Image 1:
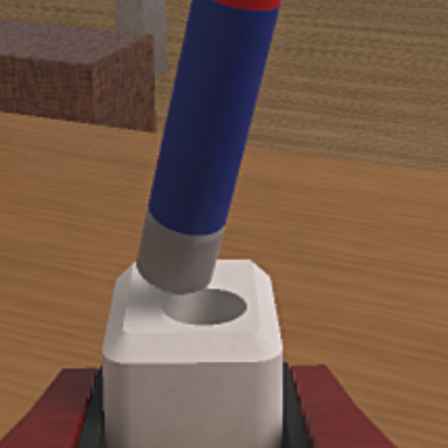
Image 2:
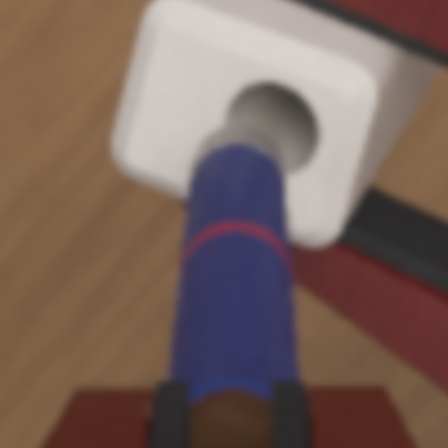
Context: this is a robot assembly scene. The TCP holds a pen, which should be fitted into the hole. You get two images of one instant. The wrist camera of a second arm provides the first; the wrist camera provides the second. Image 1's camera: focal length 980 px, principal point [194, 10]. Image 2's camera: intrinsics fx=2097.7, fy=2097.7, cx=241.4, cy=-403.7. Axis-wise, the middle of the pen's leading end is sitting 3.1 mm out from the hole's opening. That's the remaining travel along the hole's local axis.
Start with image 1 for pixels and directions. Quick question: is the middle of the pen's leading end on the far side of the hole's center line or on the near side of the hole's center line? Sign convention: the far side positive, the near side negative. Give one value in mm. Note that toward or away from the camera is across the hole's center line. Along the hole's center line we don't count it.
1.7

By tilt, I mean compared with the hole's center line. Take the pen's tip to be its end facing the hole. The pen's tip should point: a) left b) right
b

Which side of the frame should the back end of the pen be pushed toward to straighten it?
Left

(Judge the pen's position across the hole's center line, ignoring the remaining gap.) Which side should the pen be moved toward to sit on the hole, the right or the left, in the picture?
right

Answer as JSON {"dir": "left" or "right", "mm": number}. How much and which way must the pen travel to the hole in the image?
{"dir": "right", "mm": 3.6}

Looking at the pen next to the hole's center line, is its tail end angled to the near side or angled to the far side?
near side
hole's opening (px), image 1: [204, 306]
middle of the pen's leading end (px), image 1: [172, 274]
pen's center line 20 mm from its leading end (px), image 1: [207, 124]
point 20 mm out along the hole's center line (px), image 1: [202, 135]
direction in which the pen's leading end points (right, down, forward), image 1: [-0.20, 0.91, 0.37]
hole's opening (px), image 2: [271, 129]
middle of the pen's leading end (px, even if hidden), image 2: [237, 168]
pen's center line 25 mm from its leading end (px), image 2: [236, 242]
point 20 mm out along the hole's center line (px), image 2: [208, 209]
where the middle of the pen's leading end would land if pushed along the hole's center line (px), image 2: [247, 156]
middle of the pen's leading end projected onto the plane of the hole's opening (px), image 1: [173, 300]

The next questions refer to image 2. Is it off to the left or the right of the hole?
left

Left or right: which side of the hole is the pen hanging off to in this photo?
left
